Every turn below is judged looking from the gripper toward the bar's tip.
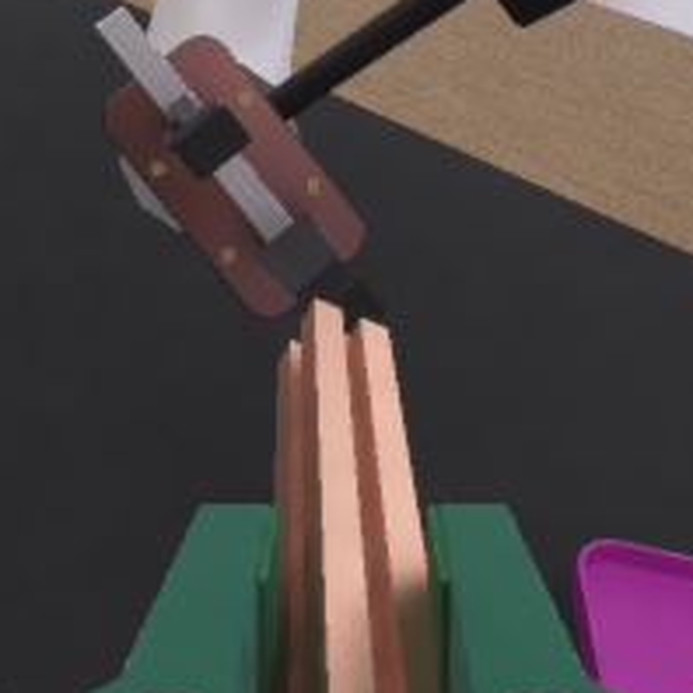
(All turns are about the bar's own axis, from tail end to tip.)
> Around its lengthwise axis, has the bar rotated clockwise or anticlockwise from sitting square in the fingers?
clockwise
